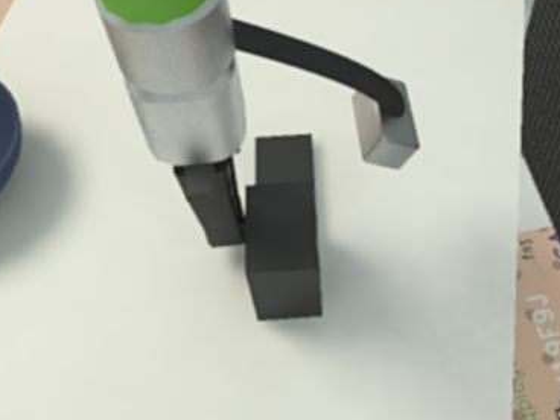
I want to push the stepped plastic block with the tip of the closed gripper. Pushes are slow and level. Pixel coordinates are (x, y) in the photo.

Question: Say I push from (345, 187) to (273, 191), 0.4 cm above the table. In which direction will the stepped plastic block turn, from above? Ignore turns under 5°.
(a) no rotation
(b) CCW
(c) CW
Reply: b
